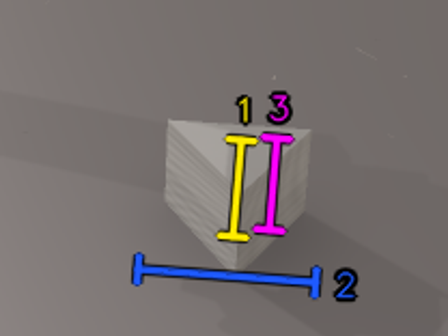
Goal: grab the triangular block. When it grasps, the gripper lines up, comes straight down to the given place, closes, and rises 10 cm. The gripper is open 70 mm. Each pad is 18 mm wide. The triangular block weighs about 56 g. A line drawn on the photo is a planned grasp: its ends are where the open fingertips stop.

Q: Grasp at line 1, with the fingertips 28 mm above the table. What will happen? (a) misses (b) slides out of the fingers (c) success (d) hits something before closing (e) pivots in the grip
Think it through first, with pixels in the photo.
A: Open fingertips: (233, 236) and (241, 140)
Way in: clear.
The fingers overlap it by 14 mm from their tips.
Width at the pads: 49 mm
Once gripped, the pads press on it head-on.
Weight: about 56 g
Center of mass: (237, 188), 8 mm horizontally from the middle of where it's gripped
The pads can hold that.
Answer: c
